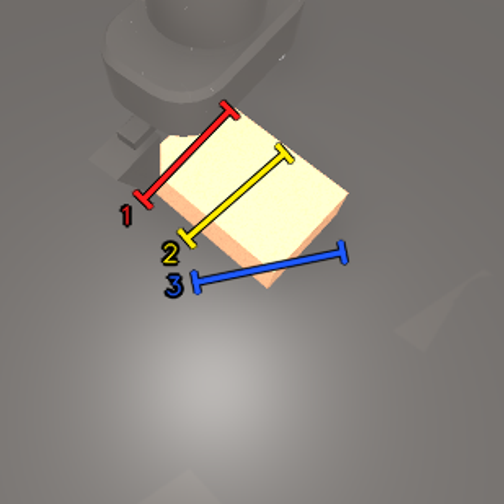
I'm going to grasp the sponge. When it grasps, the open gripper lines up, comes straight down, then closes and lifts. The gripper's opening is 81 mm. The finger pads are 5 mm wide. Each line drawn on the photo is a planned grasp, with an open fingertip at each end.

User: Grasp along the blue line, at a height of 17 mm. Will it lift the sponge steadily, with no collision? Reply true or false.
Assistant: false
